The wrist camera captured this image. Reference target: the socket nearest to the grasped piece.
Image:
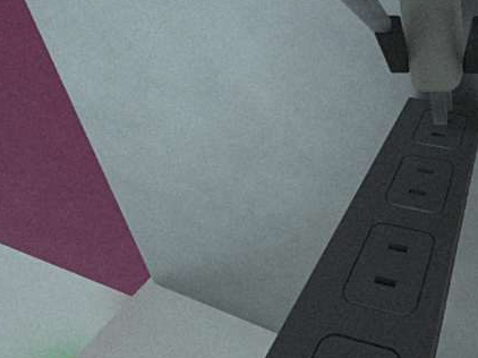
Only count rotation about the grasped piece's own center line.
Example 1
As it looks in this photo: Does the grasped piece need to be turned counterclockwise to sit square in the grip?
yes
